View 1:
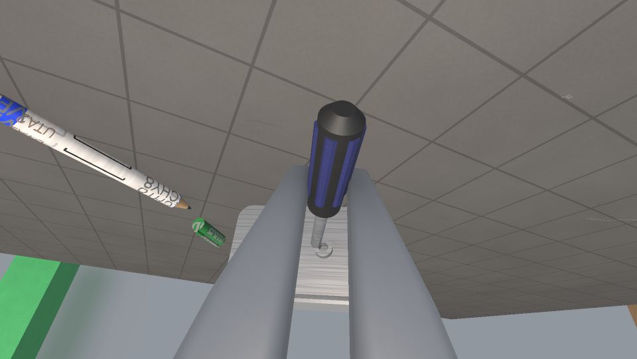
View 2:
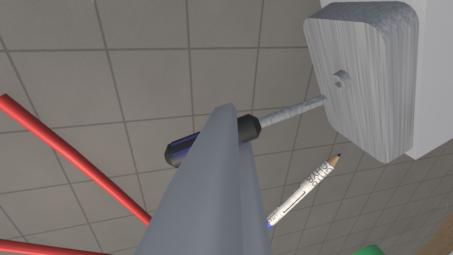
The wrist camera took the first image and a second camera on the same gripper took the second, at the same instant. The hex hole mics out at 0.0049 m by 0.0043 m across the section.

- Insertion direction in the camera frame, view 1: [0.08, 0.52, 0.85]
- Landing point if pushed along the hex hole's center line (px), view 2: (340, 89)
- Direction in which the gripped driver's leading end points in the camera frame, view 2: [0.93, -0.35, -0.03]

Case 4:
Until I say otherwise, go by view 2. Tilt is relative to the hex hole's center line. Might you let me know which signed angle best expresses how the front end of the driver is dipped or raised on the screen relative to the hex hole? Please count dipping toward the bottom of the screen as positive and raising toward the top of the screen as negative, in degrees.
+11°
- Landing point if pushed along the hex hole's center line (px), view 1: (317, 249)
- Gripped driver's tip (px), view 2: (324, 98)

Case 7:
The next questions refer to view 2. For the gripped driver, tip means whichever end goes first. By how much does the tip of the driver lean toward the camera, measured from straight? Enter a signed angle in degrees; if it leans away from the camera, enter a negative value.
-2°

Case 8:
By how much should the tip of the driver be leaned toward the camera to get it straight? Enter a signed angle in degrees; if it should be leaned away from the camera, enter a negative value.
2°
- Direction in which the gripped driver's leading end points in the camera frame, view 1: [-0.10, 0.59, 0.80]

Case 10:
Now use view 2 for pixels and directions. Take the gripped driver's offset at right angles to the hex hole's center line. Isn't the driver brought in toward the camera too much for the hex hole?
No

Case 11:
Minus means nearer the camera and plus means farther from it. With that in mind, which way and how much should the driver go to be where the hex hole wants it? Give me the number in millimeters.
-0.8 mm
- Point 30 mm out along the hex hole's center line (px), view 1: (317, 221)
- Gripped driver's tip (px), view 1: (315, 243)
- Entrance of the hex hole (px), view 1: (323, 247)
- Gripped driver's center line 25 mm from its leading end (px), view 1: (321, 215)
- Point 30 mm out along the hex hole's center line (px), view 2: (278, 119)
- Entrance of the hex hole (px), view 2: (337, 83)

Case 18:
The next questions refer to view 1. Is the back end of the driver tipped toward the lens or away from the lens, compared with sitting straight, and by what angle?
Away from the lens, 3°

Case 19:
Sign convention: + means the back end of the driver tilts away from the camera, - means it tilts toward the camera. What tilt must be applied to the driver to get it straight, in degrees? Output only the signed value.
-3
